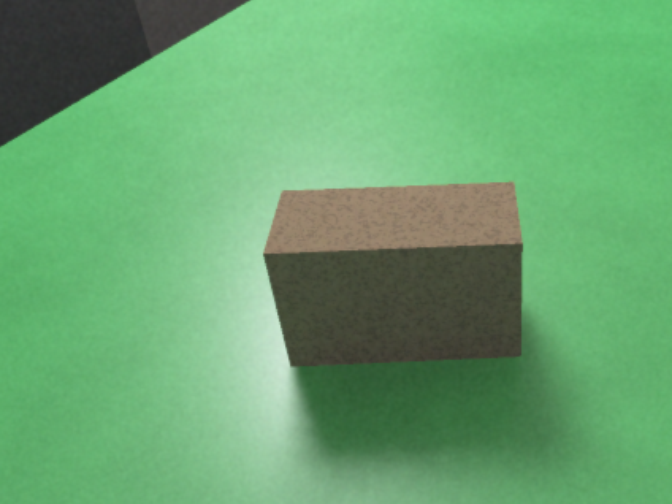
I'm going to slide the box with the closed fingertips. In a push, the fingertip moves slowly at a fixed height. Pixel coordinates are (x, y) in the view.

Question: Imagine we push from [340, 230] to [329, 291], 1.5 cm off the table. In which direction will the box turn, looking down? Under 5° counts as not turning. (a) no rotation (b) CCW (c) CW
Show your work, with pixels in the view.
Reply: In the view, it goes mostly down.
The center of mass is at [402, 274]. Projected to the push's height, it's at [404, 291].
The push's line passes left of the center of mass.
Pushing down, left of the center of mass, turns it counterclockwise.
Answer: b
